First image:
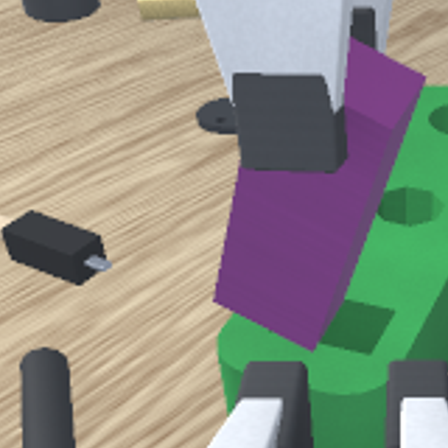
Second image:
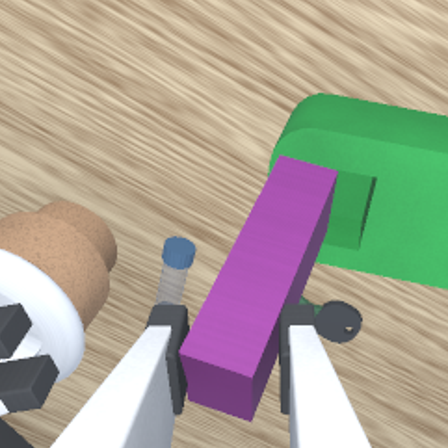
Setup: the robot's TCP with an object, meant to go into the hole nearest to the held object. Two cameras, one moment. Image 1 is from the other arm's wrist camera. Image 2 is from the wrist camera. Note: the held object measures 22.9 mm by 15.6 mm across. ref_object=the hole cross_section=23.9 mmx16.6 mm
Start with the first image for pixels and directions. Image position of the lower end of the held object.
(279,301)
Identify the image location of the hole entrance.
(333,320)
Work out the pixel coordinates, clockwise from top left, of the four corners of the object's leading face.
(247,253), (343,301), (313,352), (212,301)
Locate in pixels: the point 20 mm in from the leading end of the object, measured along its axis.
(297,239)
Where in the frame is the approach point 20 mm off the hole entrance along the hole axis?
(329,245)
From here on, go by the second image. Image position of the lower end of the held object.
(304,195)
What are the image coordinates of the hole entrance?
(339,210)
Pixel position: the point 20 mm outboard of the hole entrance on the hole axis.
(333,243)
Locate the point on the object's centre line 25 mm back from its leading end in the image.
(274,263)
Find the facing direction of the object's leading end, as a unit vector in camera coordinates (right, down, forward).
[0.32, -0.79, 0.52]
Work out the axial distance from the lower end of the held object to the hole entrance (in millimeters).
11
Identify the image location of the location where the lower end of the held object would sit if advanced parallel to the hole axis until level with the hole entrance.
(309,179)
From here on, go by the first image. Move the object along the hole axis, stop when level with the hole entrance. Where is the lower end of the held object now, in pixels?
(283,341)
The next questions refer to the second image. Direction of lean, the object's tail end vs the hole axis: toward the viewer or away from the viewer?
Away
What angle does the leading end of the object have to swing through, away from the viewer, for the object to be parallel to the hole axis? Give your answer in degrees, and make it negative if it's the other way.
20
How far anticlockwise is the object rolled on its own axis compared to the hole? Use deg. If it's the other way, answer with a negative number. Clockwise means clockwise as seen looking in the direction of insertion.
0
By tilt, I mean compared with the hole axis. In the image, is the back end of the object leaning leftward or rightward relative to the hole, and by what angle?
Leftward, 7°
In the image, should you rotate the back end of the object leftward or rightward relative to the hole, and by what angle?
Rightward, 7°
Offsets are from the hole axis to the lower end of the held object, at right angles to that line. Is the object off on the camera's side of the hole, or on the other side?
the camera's side
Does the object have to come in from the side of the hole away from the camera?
No
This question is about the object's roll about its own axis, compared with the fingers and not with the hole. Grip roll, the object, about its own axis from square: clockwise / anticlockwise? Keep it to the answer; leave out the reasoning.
Clockwise
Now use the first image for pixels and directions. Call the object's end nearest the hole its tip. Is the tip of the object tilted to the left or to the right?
The tip is tilted to the left.
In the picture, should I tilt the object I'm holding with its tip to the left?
No
